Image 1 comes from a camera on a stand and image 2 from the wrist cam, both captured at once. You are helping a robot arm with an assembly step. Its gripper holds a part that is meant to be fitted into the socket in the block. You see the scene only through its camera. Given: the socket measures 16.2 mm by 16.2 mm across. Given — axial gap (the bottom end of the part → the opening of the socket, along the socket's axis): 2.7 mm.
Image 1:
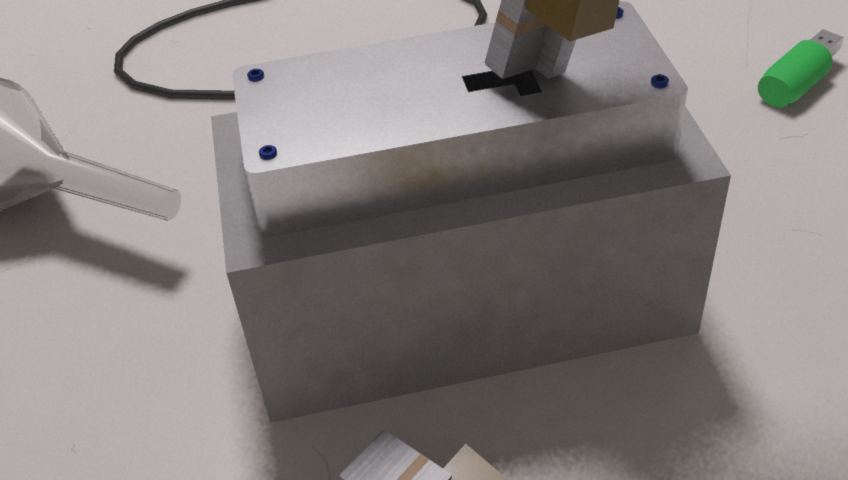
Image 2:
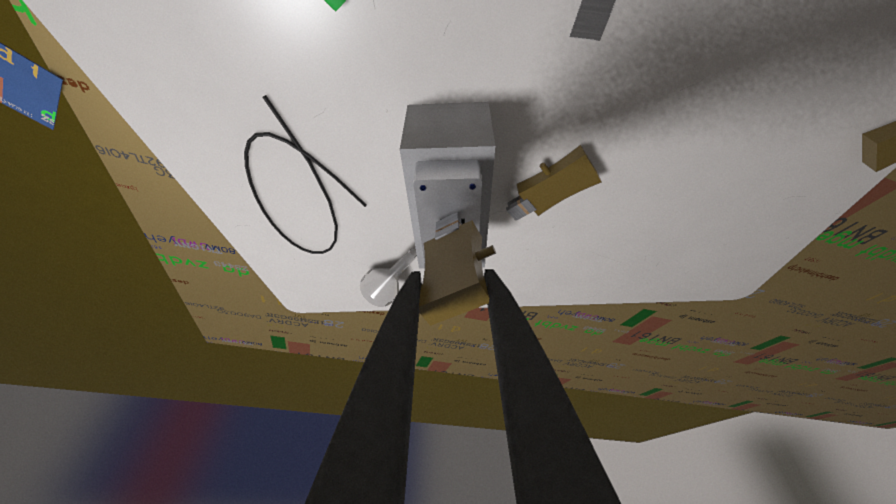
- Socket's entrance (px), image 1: x=498, y=78
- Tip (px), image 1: x=517, y=64
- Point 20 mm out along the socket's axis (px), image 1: x=497, y=2
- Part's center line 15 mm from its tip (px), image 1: x=534, y=7
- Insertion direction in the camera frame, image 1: [0.06, 0.71, 0.71]
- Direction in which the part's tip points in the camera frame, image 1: [-0.19, 0.73, 0.66]
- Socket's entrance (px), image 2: x=452, y=227
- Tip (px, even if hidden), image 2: x=452, y=225
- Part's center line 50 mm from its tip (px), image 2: x=452, y=272
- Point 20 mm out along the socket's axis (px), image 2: x=453, y=249
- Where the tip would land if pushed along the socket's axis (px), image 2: x=452, y=222
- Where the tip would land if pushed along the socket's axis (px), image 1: x=517, y=74

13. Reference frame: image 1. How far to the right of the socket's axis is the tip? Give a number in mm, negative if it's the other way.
4.3

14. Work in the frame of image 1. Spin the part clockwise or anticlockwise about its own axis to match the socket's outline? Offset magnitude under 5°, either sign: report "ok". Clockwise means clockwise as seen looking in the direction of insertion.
Clockwise

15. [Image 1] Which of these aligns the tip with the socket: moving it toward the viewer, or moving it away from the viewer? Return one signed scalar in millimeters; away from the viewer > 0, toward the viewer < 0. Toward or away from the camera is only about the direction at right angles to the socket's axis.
-1.4

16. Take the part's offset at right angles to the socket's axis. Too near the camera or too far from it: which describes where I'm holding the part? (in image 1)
Too far from it.

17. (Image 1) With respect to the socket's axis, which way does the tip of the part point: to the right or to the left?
Left

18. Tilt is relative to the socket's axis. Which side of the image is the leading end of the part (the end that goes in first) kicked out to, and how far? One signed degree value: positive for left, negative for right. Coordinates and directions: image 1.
14°
